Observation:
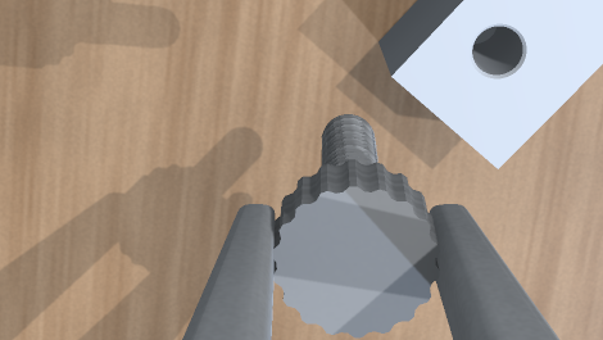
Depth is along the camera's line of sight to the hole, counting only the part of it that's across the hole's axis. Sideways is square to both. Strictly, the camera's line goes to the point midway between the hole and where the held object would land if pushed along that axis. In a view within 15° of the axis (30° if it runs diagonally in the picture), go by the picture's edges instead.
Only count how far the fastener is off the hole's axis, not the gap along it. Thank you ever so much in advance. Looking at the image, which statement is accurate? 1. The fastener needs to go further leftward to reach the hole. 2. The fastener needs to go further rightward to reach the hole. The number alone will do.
2
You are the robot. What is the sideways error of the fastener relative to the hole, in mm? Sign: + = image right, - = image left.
-27.1 mm
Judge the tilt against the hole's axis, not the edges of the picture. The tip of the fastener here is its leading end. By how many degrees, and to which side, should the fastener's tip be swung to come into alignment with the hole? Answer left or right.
3.2 degrees, left
